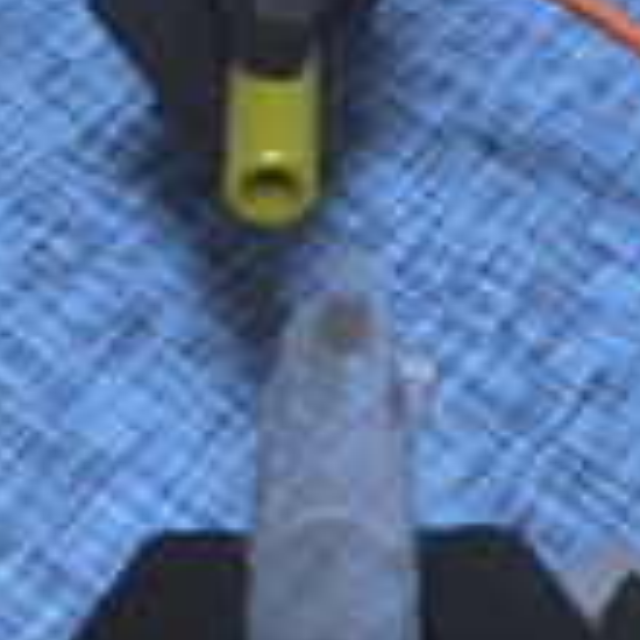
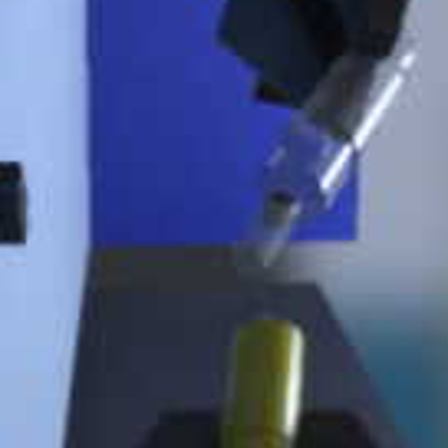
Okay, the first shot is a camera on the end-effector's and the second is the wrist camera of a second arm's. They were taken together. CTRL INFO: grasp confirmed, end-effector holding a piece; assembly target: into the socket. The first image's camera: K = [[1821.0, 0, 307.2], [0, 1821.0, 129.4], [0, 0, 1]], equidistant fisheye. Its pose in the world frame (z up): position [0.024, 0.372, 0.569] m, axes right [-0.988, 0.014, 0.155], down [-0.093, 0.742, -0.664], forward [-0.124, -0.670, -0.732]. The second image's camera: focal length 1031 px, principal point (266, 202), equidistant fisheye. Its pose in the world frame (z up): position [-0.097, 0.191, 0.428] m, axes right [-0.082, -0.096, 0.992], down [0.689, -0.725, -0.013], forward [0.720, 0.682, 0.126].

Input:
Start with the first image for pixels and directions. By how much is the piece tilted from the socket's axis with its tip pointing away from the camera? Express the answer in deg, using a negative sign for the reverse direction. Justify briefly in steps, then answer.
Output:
If it were straight, the piece would be seen about 43° from end-on
It's seen about 23° from end-on
Its back end leans 43 - 23 = 20° nearer to the camera, so its tip points further from the camera
So: 20
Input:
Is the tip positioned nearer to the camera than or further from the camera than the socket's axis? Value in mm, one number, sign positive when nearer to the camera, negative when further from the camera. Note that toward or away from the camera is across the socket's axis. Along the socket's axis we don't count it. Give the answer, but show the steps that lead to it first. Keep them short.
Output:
The first image: tip at (345, 272), socket at (270, 192)
The second image: tip at (246, 262), socket at (268, 338)
Let g be the gap along the axis, d the offset away from the first image's camera, and s the offset to the right in the first image
s ≈ 6.8 mm
In the first image it looks 7.1 mm out along the axis: 0.64 g + 0.76 d - 0.02 s = 7.1
In the second image it looks -3.5 mm across the axis (right is positive): -0.98 d + 0.18 s = -3.5
Solving: g = 5.6 mm, d = 4.8 mm
So: -4.8
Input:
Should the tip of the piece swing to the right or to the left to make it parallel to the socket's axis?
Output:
Left
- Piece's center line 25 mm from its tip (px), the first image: (339, 396)
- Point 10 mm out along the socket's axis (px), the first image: (268, 266)
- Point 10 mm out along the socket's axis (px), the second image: (273, 278)
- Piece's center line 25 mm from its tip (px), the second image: (316, 157)
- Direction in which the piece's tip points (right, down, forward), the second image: [-0.38, 0.55, -0.74]
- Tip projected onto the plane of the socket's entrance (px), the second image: (242, 296)
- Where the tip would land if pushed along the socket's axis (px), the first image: (345, 232)
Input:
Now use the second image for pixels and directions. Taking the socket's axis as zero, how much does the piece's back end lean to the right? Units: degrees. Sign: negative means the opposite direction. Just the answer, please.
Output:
19
